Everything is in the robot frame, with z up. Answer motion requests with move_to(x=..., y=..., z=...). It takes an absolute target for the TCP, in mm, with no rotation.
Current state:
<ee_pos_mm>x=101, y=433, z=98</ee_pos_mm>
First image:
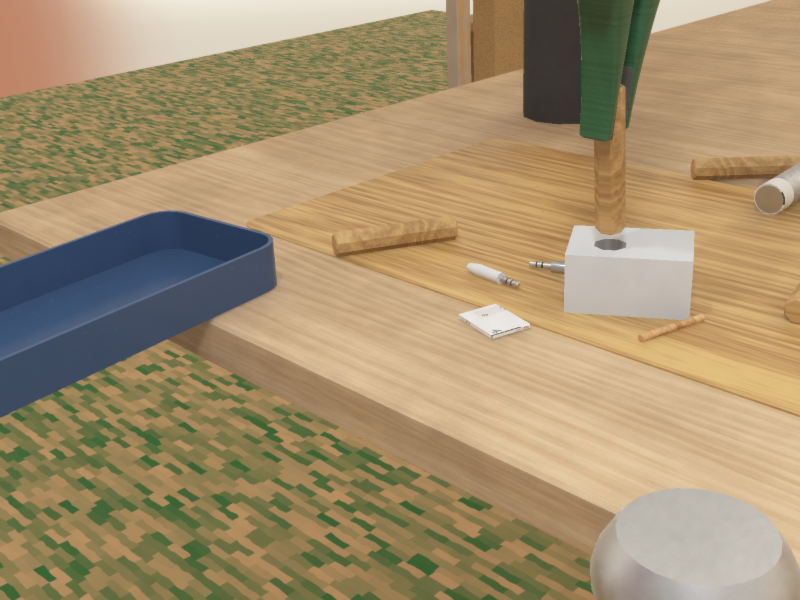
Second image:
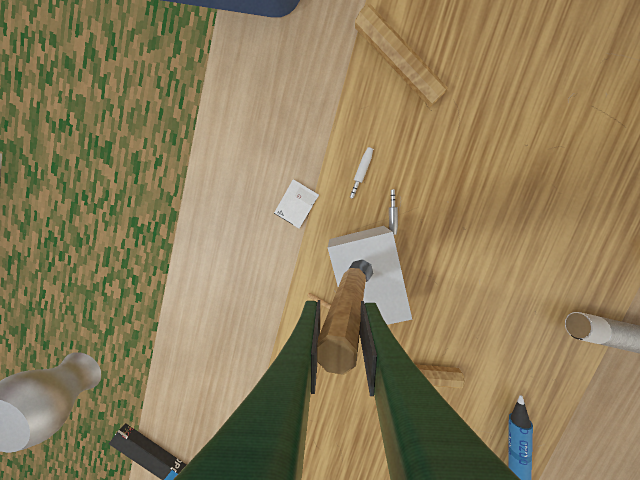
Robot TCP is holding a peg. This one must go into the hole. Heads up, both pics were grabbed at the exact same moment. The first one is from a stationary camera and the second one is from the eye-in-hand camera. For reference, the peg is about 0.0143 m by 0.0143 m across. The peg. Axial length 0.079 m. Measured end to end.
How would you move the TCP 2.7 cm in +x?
move_to(x=128, y=433, z=98)
